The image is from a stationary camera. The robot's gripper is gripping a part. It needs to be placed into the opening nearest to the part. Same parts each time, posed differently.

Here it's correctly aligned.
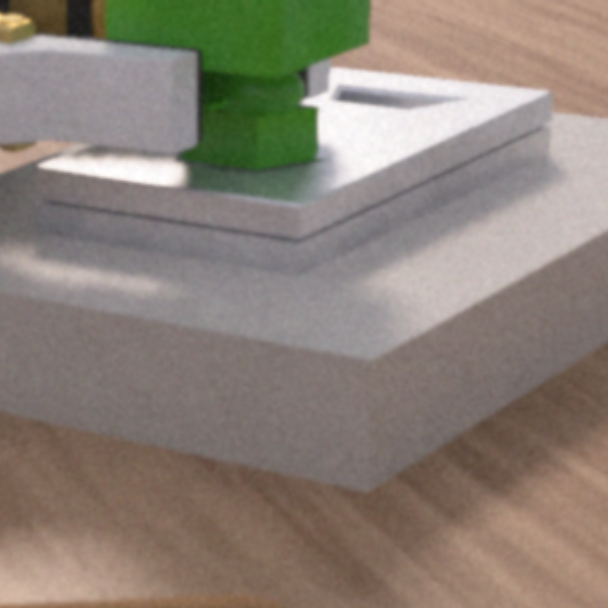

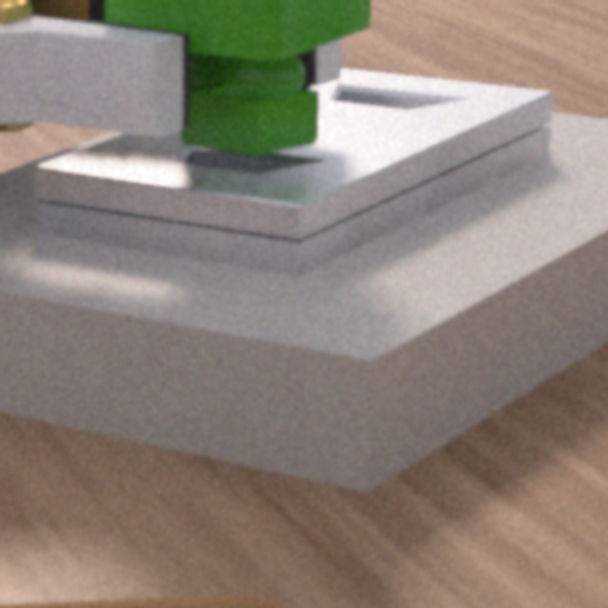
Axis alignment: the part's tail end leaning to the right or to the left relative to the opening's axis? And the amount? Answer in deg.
0.0°

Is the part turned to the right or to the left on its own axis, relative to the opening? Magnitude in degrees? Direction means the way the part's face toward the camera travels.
0.0°

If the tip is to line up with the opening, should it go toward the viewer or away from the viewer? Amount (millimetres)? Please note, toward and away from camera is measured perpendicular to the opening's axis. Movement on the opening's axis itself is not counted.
0.0 mm

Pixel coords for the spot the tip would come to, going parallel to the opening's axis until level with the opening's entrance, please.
[236, 159]

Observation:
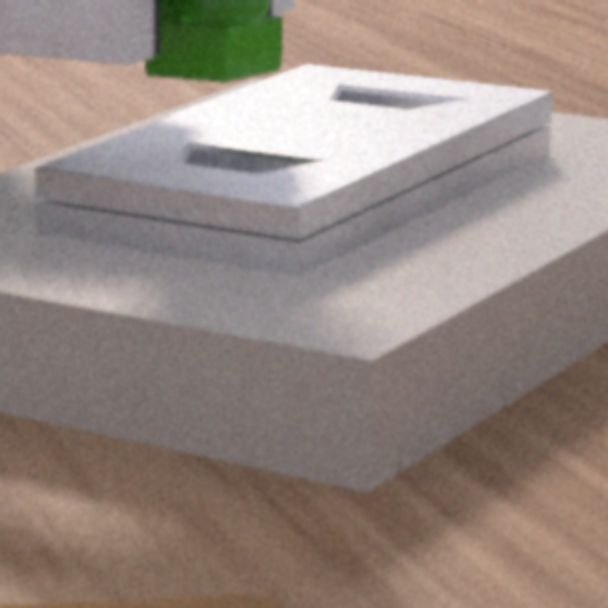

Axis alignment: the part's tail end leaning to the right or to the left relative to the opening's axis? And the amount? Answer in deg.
0.0°

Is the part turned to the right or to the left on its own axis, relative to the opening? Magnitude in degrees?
6.9° right

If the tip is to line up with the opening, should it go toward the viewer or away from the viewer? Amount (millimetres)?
4.3 mm toward

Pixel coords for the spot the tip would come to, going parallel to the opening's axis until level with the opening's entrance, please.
[199, 153]

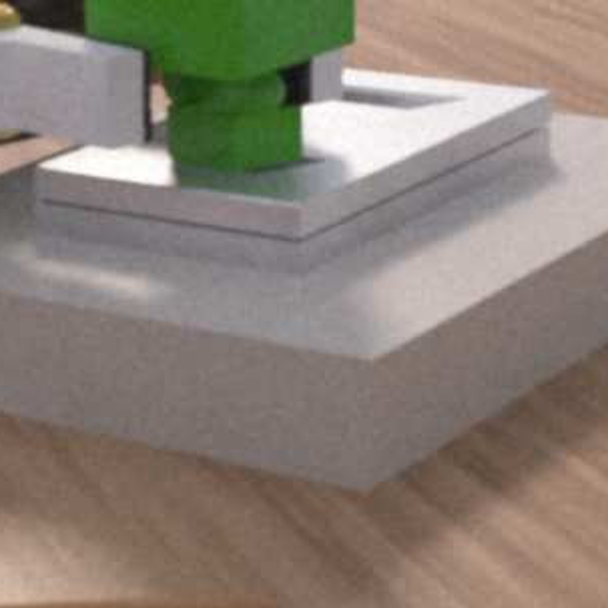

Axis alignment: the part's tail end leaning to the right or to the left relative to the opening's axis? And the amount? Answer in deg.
2.0° left

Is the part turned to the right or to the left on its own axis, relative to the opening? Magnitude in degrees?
8.5° left

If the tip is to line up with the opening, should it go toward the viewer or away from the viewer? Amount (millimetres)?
1.2 mm away

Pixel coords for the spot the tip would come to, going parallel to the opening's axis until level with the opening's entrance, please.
[223, 161]

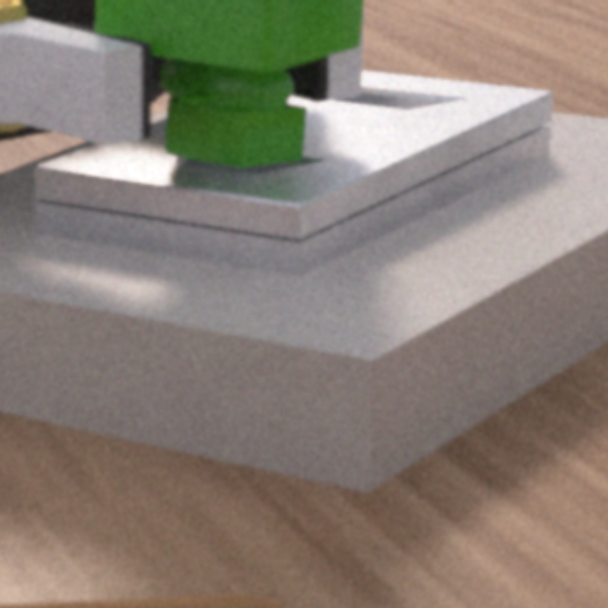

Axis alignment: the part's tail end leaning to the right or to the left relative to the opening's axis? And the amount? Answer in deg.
3.2° right

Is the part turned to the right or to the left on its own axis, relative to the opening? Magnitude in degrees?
0.3° right

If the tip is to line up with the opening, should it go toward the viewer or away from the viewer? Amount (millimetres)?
4.6 mm away

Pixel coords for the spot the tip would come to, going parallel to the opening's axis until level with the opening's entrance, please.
[220, 166]

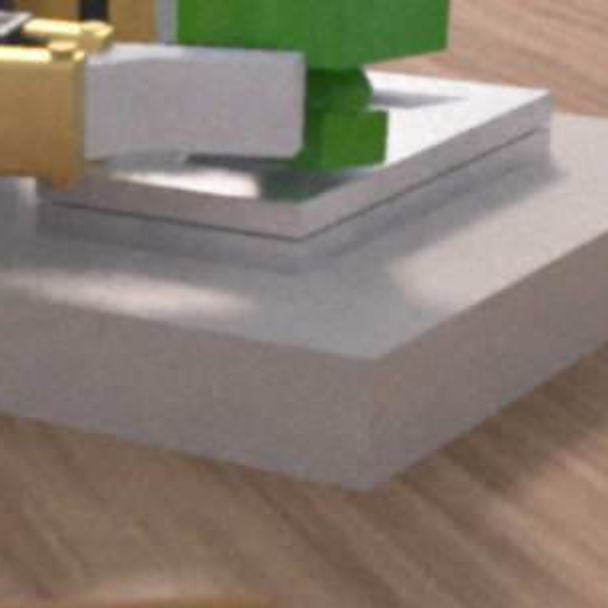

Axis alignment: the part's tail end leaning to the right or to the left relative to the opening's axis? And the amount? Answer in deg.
1.8° right

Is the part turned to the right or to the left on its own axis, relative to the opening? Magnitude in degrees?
6.9° left

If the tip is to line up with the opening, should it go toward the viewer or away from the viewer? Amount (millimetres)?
6.7 mm away

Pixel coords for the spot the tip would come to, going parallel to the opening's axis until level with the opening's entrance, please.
[304, 168]

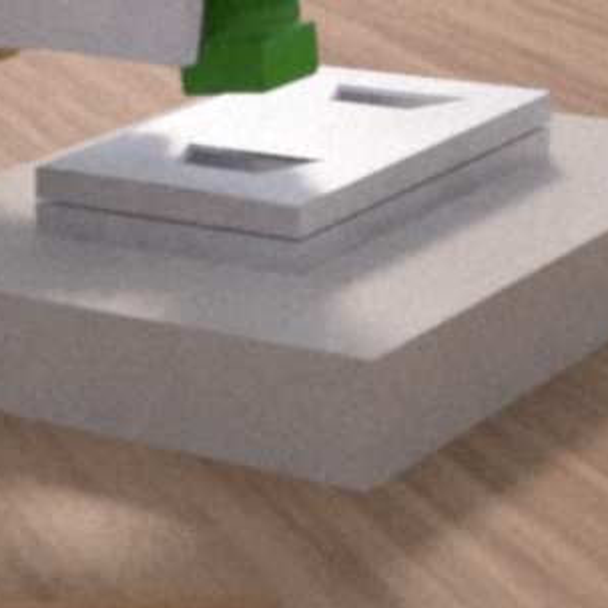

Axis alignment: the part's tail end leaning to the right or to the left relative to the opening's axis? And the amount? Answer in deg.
6.1° left

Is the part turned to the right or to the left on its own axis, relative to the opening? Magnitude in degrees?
9.3° right

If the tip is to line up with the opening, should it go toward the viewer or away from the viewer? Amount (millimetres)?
0.0 mm

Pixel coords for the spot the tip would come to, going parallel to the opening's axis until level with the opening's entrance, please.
[236, 159]

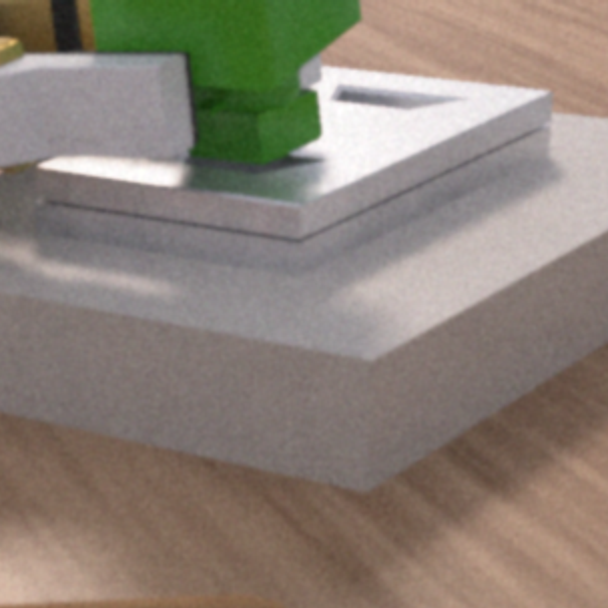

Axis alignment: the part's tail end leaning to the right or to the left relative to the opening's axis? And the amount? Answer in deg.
7.3° left

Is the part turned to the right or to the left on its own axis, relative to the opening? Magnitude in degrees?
0.0°

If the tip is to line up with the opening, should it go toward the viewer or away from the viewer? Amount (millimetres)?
2.5 mm toward

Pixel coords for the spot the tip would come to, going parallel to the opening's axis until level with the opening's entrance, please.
[243, 155]
